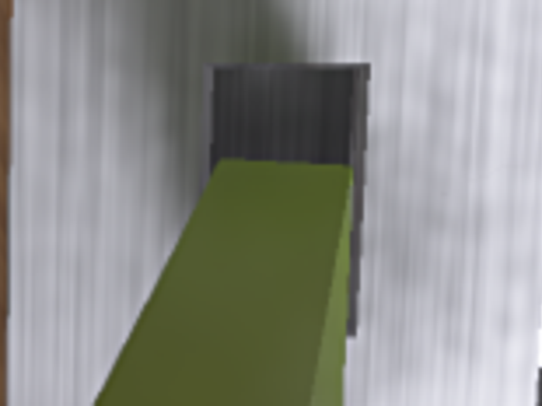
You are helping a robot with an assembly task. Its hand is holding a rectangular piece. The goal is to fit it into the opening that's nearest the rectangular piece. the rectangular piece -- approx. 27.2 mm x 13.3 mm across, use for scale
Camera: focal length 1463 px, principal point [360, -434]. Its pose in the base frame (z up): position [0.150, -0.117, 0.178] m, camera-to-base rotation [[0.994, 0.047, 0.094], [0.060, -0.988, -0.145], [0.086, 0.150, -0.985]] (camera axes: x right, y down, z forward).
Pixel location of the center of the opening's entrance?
[281, 202]

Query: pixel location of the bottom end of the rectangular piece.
[280, 304]

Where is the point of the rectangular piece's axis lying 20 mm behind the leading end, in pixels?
[257, 389]

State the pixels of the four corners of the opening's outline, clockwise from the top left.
[213, 72], [360, 72], [348, 328], [204, 330]

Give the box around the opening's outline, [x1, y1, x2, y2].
[204, 72, 360, 330]

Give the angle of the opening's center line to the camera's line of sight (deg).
32°

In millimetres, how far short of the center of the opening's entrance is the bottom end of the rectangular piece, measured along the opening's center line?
9 mm

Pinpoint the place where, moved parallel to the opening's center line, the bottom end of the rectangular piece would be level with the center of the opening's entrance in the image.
[277, 246]

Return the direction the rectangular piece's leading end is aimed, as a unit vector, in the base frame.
[0.14, -0.27, -0.95]

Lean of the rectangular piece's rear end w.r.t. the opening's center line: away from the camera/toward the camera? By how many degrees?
toward, 17°

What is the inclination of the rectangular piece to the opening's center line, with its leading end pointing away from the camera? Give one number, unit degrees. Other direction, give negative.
17

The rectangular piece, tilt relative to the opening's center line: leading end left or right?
right

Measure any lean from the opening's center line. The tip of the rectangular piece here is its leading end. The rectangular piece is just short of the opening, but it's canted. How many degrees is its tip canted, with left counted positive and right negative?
-7°

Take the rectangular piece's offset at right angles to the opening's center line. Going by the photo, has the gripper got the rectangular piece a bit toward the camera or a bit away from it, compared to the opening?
A bit away from the camera, 5 mm.

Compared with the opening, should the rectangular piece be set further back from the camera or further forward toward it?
Further forward

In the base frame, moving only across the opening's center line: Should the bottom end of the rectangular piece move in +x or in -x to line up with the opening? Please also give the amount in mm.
0 mm

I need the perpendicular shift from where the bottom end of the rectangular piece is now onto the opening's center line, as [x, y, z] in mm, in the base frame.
[0.2, 4.9, 0.0]

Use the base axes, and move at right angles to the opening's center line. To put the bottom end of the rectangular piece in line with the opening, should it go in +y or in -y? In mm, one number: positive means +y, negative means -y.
5
